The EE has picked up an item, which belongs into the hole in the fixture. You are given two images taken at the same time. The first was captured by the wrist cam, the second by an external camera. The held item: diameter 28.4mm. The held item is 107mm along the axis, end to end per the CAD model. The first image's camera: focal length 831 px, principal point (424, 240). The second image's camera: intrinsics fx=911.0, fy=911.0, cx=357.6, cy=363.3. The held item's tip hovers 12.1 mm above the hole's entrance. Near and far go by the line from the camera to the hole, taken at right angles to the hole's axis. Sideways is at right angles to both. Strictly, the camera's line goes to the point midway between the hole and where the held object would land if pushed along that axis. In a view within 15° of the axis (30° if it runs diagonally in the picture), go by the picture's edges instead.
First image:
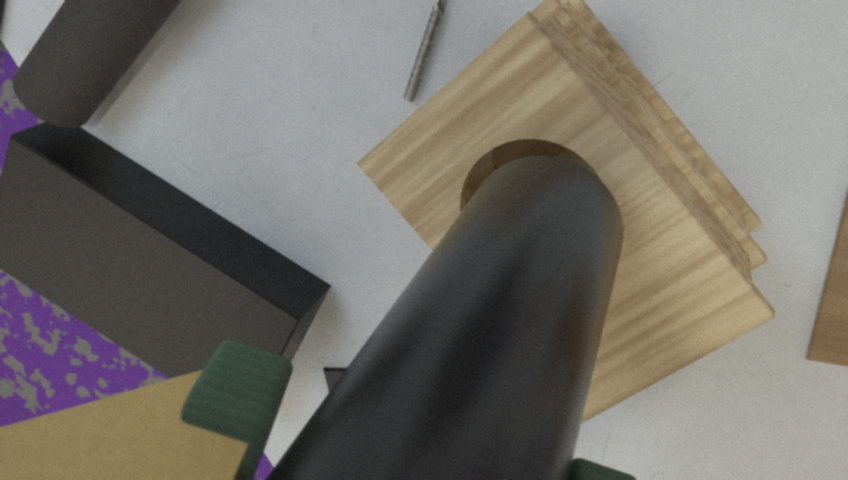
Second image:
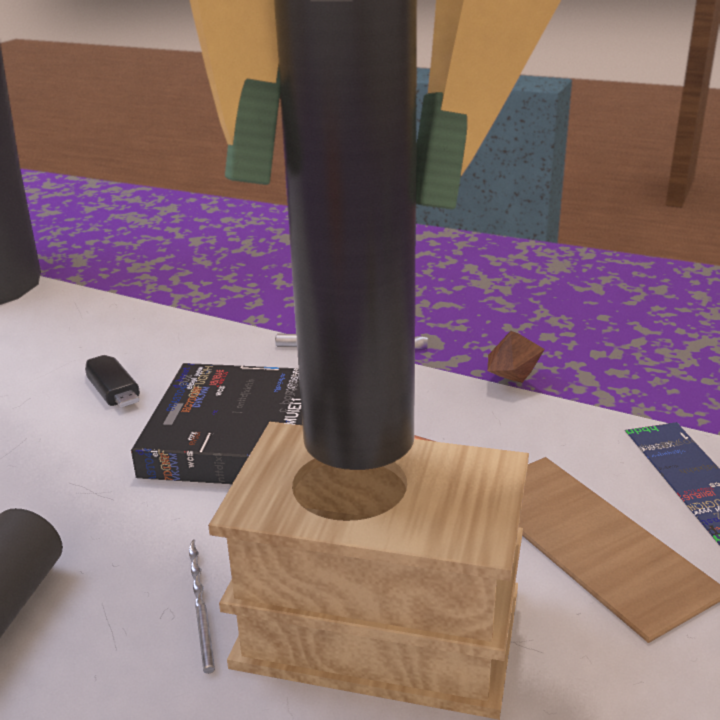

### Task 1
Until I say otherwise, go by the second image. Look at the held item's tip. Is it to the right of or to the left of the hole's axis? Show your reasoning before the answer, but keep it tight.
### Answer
Tip at (358, 436), hole at (349, 483)
Gap along the axis ≈ 12.1 mm
Pushed straight in, it lands at (360, 474)
Its miss has a component of 10.6 px to the right
Scale that way ≈ 3.84 px/mm
Offset = 10.6 / 3.84 = 2.8 mm
=> right

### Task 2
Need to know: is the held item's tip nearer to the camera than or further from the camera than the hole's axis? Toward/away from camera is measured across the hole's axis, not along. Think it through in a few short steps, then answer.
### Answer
The second image: tip at (358, 436), hole at (349, 483)
The first image: tip at (543, 230), hole at (532, 212)
Let g be the gap along the axis, d the offset away from the second image's camera, and s the offset to the right in the second image
s ≈ 2.8 mm
In the second image it looks 11.8 mm out along the axis: 0.79 g + 0.61 d = 11.8
In the first image it looks 2.1 mm out along the axis: 0.4 g - 0.91 d + 0.14 s = 2.1
Solving: g = 12.2 mm, d = 3.5 mm
=> further

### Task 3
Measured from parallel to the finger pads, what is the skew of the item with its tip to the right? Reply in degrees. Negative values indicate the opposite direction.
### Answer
13
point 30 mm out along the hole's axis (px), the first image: (499, 276)
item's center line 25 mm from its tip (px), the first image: (516, 290)
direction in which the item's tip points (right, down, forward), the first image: [0.30, -0.38, 0.87]
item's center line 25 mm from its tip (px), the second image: (356, 351)
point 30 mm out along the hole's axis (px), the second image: (345, 384)
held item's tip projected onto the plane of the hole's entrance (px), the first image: (554, 207)

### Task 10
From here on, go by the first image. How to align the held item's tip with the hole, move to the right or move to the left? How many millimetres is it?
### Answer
3.4 mm left
